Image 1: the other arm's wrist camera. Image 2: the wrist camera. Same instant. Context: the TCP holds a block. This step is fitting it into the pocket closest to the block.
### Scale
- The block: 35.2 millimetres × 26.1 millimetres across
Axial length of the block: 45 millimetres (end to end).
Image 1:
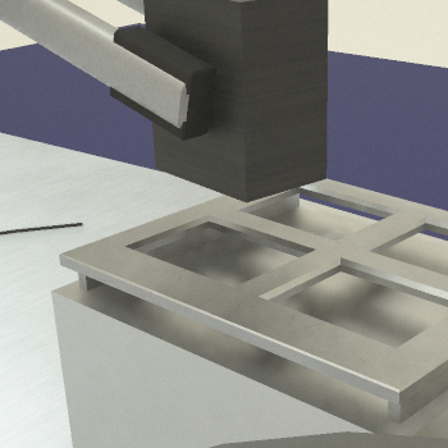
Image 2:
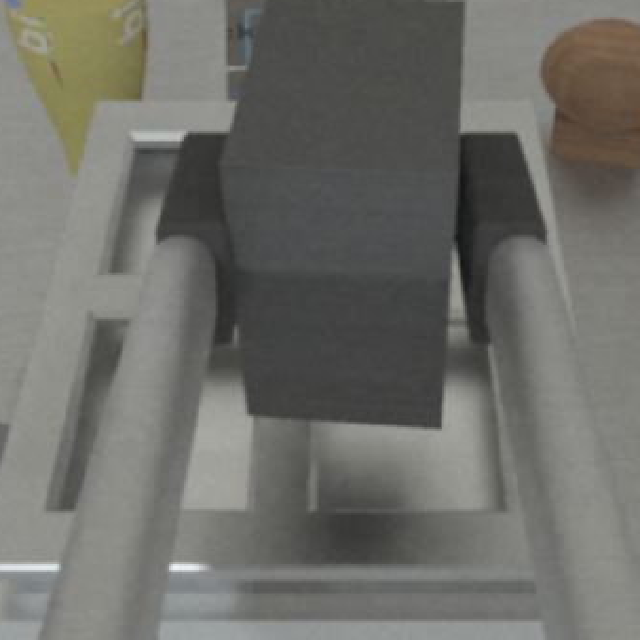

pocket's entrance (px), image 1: (220, 247)
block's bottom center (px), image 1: (240, 173)
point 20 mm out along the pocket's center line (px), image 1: (216, 172)
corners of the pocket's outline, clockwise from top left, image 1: (131, 246), (208, 217), (309, 249), (233, 284)
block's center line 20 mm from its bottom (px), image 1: (237, 94)
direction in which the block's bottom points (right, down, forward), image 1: [-0.02, 0.90, 0.44]
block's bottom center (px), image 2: (356, 324)
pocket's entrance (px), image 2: (407, 402)
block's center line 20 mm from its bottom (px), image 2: (355, 223)
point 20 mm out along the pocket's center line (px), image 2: (412, 313)
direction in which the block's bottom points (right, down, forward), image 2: [0.01, 0.76, 0.65]
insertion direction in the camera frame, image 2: [0.00, 0.76, 0.65]
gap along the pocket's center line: 17.6 mm
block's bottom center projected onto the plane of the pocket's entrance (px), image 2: (355, 400)
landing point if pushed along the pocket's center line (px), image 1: (242, 239)

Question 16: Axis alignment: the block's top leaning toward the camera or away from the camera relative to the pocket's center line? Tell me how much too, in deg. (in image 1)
0°

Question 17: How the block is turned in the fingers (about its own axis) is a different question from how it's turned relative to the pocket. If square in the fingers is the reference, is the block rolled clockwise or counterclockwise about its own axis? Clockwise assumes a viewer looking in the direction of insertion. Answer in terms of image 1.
clockwise

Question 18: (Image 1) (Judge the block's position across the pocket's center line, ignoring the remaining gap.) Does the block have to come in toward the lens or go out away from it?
in

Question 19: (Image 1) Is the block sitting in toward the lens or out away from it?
out

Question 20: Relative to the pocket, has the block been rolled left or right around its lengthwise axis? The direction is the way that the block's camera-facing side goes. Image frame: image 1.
left

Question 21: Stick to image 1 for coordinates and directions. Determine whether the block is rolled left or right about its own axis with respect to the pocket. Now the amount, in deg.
left, 6°

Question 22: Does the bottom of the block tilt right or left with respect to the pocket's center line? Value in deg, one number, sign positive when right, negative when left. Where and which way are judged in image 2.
1
